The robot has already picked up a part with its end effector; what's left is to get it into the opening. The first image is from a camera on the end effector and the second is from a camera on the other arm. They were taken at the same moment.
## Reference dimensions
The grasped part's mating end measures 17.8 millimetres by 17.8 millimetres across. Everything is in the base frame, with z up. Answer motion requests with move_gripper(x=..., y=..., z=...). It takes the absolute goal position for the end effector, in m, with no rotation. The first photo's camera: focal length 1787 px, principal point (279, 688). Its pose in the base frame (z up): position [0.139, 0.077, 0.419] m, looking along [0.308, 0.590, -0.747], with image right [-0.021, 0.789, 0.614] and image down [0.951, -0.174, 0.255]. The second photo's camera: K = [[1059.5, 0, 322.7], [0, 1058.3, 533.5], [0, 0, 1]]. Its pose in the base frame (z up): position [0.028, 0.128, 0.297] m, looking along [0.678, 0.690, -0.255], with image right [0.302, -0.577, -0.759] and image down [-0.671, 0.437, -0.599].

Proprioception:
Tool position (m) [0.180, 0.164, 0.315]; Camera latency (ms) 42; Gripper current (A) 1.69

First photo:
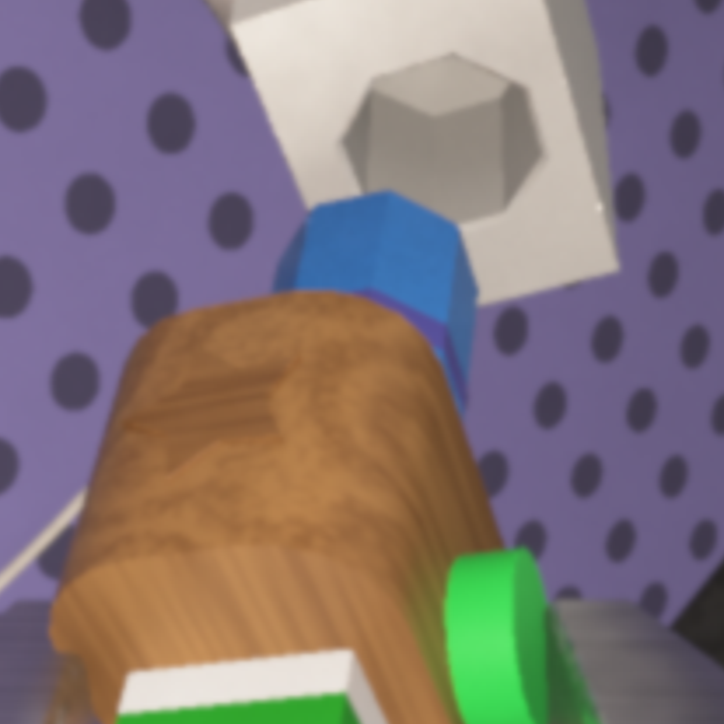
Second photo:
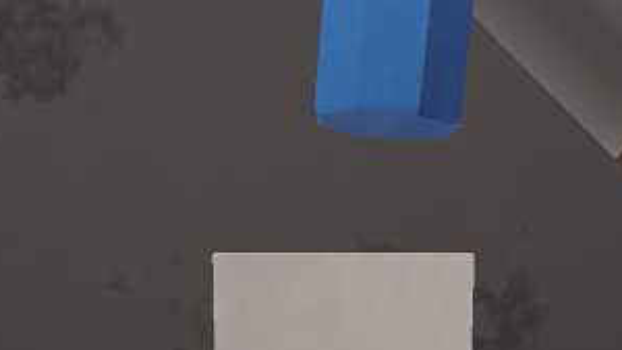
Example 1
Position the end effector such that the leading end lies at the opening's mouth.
move_gripper(x=0.169, y=0.177, z=0.309)
